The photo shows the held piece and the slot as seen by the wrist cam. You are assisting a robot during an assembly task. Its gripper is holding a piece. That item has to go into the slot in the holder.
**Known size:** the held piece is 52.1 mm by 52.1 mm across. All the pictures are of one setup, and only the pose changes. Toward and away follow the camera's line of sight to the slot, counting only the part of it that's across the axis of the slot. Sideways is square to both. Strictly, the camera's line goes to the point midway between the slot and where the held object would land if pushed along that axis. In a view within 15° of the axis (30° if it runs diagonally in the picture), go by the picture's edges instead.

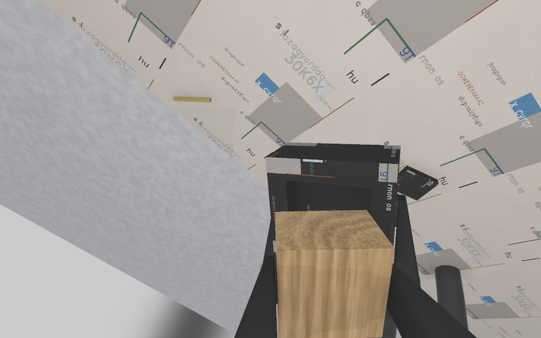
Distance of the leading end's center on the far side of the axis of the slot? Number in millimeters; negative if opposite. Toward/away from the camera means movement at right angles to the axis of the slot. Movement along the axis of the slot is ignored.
-2.5
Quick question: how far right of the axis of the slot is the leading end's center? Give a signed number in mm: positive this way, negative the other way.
3.4
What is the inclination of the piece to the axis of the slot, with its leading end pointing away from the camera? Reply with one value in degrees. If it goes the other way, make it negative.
10
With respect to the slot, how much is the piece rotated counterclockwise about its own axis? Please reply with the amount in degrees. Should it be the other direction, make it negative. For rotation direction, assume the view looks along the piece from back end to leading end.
-3
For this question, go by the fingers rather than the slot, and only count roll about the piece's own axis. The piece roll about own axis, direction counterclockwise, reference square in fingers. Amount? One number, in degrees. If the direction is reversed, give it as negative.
0
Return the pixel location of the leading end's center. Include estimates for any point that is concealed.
(319, 249)
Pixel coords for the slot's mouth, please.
(326, 222)

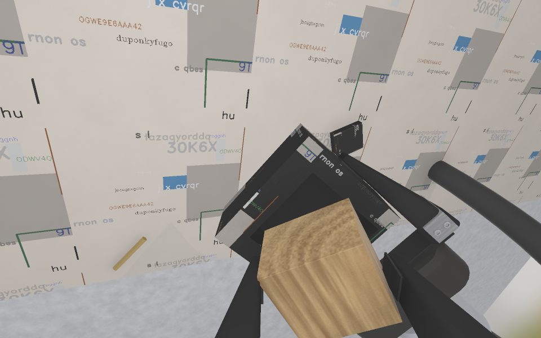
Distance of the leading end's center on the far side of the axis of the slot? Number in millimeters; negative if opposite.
2.3
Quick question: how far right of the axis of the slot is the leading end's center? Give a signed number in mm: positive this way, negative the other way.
3.2
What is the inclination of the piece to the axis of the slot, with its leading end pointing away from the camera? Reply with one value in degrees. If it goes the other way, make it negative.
-5
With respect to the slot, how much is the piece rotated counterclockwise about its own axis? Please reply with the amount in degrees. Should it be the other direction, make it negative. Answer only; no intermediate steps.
-20
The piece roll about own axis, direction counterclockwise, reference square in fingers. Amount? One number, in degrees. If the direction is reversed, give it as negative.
28
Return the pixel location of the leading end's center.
(323, 247)
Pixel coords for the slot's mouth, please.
(313, 233)

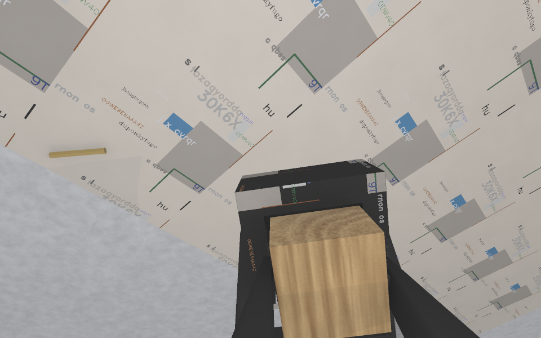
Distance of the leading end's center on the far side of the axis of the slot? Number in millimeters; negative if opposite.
-2.9
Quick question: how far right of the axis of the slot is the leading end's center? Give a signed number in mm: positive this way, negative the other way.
1.1
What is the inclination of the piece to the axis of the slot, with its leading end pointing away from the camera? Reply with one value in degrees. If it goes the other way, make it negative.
0
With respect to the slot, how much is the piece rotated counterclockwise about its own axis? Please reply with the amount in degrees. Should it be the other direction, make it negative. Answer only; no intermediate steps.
0
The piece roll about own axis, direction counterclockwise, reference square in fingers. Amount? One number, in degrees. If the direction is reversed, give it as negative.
7
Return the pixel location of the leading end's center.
(319, 252)
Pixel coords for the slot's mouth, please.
(318, 254)

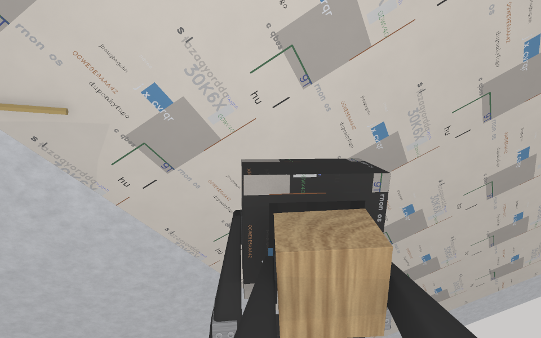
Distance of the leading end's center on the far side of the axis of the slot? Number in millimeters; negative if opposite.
-0.4
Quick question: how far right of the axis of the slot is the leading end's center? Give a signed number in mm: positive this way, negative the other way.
0.9
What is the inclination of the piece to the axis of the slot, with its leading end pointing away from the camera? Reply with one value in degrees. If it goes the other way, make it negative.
-1
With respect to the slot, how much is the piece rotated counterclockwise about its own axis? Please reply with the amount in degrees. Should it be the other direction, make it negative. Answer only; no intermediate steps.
4
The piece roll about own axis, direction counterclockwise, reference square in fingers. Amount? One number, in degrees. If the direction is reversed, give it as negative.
2
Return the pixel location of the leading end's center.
(319, 249)
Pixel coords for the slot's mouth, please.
(315, 246)

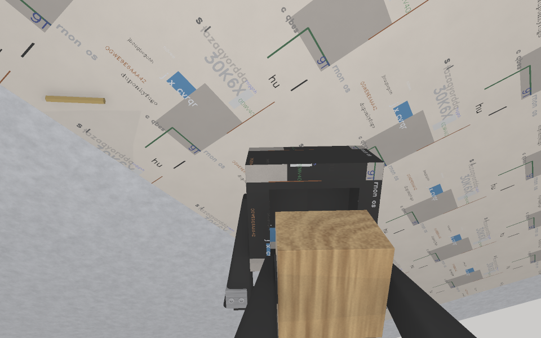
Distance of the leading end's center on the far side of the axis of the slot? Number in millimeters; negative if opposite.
0.0
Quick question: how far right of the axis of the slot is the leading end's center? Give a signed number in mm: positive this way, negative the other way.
0.0
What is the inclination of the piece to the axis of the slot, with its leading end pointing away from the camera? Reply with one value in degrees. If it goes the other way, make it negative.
0
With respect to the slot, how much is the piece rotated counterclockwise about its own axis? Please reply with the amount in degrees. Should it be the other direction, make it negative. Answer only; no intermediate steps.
0
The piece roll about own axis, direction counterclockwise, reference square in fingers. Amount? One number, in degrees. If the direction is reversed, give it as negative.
0
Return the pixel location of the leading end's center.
(319, 249)
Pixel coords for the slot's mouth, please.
(312, 228)
